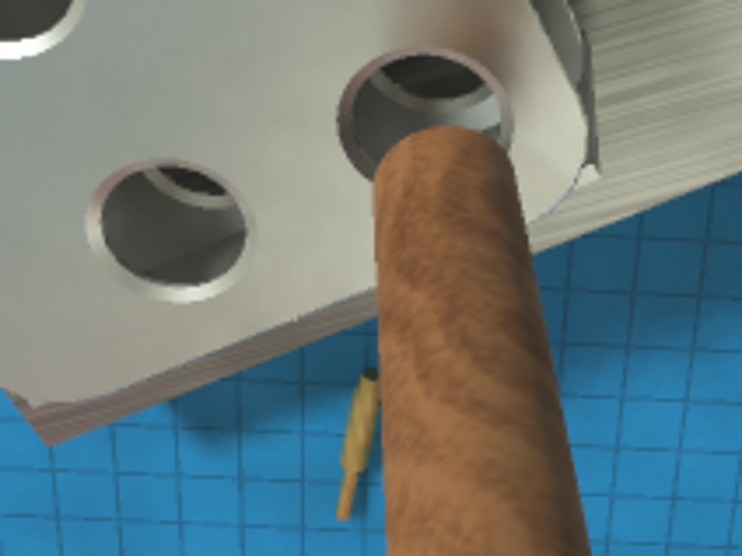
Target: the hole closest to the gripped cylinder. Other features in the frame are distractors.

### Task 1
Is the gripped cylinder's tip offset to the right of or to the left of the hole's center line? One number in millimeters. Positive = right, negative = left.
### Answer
4

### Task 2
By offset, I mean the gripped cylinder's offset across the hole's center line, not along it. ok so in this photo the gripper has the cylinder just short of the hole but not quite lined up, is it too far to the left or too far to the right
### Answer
too far to the right

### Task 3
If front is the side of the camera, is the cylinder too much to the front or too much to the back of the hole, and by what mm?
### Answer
Too much to the back, 4 mm.

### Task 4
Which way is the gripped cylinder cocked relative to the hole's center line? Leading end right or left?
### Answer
Left

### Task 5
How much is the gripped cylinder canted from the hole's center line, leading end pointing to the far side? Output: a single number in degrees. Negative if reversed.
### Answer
-1

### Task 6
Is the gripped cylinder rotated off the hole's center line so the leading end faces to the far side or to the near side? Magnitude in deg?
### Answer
Near side, 1°

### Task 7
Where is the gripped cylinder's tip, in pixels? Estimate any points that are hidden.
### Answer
[444, 187]

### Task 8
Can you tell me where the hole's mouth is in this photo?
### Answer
[425, 124]

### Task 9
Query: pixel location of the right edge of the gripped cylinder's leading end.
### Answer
[515, 190]

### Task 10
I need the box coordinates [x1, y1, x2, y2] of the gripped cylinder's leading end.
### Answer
[373, 126, 515, 245]

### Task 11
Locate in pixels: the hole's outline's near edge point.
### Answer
[433, 58]

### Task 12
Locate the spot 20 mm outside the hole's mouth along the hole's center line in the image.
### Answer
[414, 198]

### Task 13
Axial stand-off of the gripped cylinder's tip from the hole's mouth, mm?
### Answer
10 mm

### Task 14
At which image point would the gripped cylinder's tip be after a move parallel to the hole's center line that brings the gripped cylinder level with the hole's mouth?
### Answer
[448, 149]

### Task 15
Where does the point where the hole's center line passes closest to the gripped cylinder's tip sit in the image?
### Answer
[420, 161]
